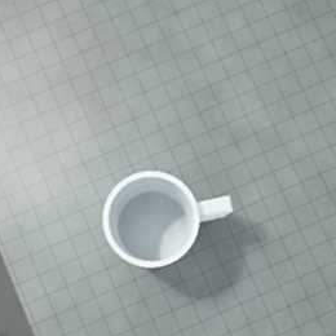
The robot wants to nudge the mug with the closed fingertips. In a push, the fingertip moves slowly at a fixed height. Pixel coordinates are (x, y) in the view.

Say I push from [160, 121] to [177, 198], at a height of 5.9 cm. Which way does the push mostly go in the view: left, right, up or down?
down

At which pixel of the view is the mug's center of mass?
[159, 222]

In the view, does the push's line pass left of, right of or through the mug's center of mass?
Right of it

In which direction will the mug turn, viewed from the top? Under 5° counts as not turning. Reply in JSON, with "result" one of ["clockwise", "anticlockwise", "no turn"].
{"result": "clockwise"}
